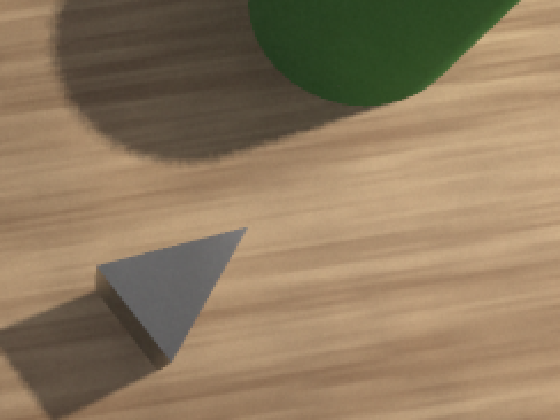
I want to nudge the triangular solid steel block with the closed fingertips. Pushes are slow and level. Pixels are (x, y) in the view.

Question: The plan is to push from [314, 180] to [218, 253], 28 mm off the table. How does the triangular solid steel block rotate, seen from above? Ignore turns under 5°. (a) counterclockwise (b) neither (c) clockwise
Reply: b
